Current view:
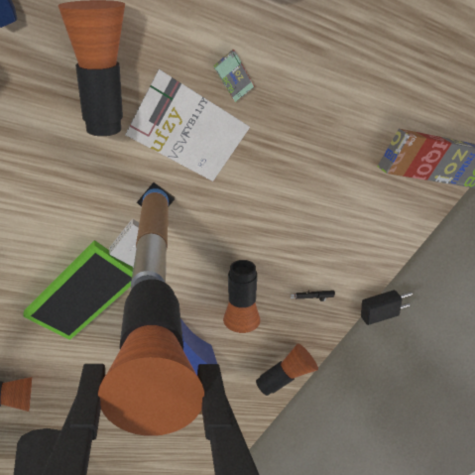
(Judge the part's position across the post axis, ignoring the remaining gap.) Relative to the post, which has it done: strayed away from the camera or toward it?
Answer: toward

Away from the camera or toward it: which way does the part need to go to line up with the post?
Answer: away

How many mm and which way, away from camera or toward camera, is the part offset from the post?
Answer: 6 mm toward the camera.

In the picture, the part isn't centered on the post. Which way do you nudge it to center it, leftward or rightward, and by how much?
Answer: Leftward, 3 mm

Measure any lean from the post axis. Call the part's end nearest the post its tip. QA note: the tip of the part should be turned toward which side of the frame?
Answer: Right

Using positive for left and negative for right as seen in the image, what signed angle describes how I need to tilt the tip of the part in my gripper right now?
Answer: -2°

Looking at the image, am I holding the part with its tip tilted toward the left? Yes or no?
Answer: Yes

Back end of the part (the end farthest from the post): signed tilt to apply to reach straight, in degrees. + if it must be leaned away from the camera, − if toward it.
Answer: 3°
